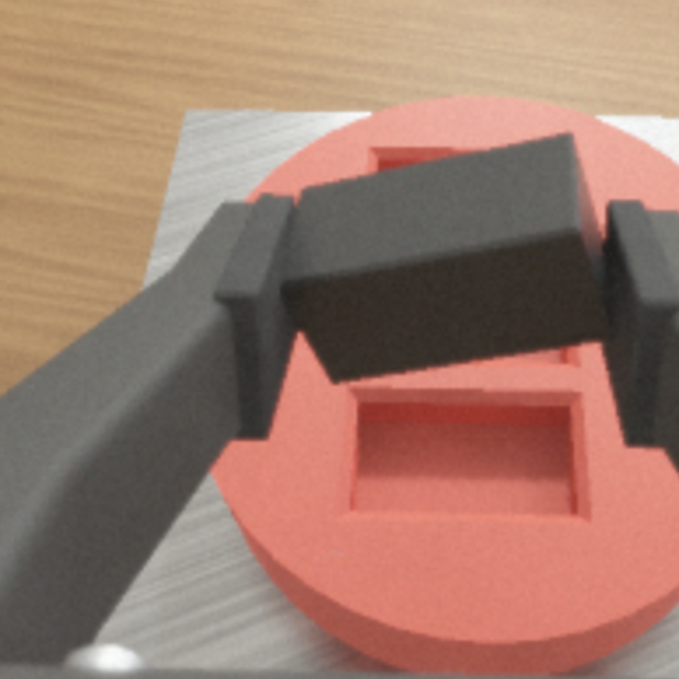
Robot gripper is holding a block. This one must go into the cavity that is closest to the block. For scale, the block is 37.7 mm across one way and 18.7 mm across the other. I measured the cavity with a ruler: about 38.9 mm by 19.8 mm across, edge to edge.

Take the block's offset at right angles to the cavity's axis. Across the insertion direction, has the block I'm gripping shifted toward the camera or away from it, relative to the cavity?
It has shifted away from the camera.
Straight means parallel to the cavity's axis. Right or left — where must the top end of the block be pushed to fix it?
It must be pushed to the right.
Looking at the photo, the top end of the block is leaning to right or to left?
left
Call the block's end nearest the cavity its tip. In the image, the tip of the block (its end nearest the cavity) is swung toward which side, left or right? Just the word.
right
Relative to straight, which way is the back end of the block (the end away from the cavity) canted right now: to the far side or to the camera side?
Far side
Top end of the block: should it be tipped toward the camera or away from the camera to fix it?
toward
